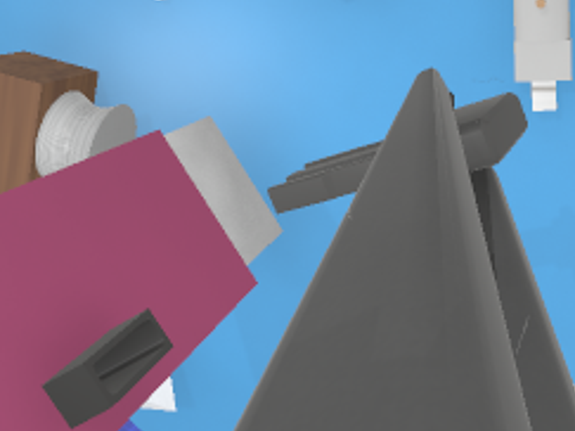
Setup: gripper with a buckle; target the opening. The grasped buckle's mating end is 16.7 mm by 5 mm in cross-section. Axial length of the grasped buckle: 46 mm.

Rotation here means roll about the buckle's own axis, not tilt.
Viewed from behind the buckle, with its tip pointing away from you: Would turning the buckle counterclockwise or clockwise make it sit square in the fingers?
counterclockwise
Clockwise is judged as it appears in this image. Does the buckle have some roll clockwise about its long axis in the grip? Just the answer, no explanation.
yes
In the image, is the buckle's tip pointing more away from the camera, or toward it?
away
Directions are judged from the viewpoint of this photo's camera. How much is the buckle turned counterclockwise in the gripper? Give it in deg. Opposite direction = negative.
-16.7
